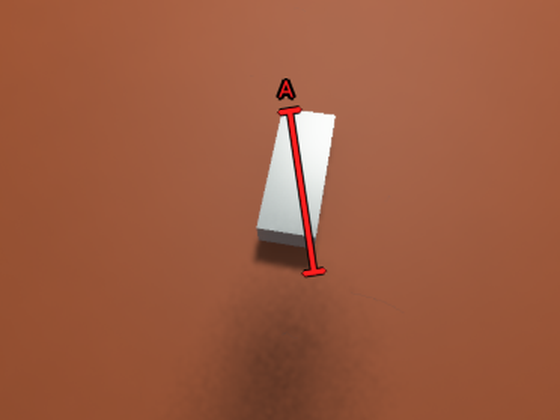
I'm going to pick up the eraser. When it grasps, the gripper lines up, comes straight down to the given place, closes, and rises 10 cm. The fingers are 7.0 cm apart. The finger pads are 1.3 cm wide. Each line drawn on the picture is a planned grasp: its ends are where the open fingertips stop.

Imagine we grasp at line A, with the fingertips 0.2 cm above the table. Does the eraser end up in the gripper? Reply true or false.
true
